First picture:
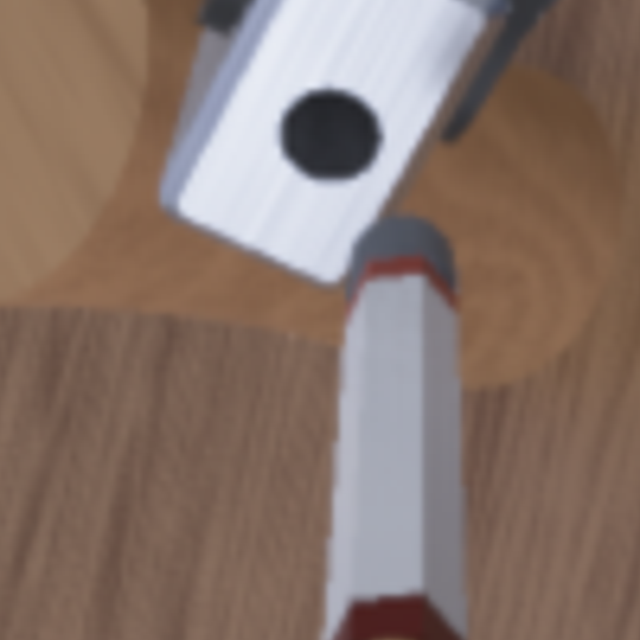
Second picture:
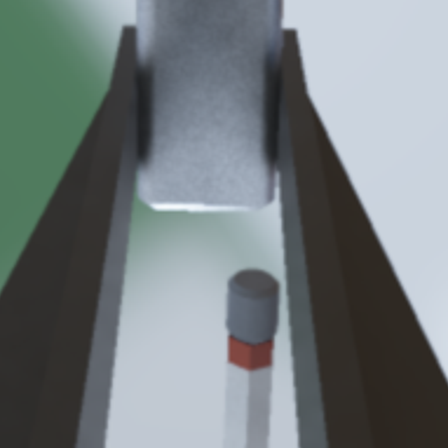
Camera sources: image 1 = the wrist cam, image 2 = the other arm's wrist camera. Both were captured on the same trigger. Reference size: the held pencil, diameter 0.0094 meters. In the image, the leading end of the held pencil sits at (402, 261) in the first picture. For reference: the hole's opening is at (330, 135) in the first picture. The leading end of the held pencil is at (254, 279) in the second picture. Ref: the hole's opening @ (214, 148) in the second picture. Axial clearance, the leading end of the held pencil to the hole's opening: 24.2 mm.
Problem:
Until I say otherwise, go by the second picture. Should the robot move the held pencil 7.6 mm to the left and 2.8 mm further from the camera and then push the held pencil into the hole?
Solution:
No. Tilt the held pencil's rear end 8° further from the camera, pivoting on its leading end. Then make that move, and slide it straight in.
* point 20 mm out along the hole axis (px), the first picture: (314, 230)
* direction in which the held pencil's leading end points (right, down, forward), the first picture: [0.00, -0.36, 0.93]
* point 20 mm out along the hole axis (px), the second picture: (212, 247)
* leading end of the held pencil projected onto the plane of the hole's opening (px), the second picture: (258, 159)
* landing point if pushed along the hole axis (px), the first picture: (414, 144)
